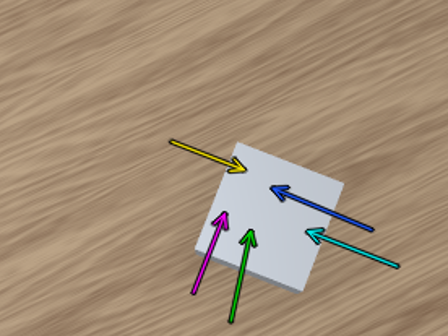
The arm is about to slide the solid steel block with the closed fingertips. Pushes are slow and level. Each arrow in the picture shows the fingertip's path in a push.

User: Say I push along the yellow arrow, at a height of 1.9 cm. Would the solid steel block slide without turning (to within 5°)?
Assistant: No

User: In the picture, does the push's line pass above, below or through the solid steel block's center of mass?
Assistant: Above it

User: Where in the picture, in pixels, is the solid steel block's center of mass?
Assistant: (267, 220)

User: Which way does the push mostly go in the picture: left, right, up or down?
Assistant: right
